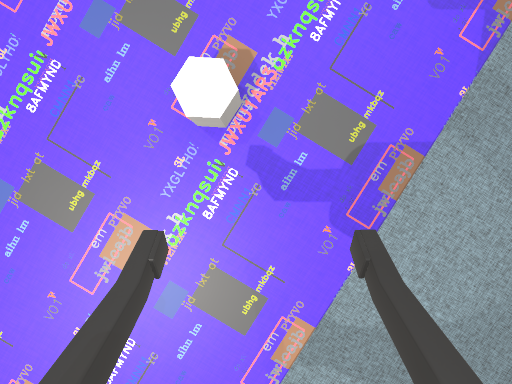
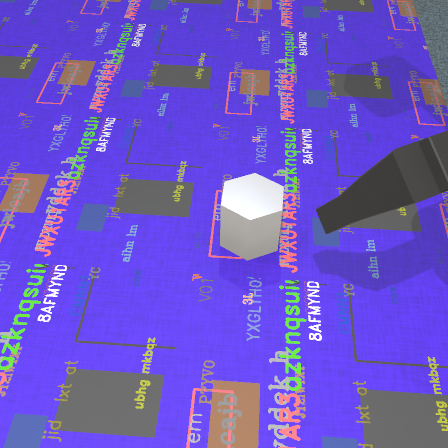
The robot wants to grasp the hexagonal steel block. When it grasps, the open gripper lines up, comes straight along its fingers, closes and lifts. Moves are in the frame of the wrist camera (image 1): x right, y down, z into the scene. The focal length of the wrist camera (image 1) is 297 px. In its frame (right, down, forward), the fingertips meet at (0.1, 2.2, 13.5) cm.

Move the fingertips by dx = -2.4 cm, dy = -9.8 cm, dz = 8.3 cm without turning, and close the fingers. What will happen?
It's held firmly, and lifts cleanly.
